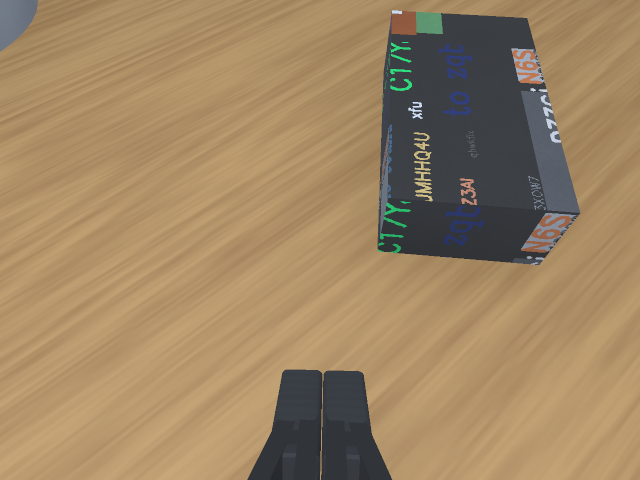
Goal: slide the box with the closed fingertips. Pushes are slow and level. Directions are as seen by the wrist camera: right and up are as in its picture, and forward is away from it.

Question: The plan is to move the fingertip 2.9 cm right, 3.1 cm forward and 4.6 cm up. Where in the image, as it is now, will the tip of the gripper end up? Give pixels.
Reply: (417, 202)

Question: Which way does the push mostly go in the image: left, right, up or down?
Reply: up

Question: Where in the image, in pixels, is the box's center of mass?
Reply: (458, 125)

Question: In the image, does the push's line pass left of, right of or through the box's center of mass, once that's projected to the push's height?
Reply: Through it

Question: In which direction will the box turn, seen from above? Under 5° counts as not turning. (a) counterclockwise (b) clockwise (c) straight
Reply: c
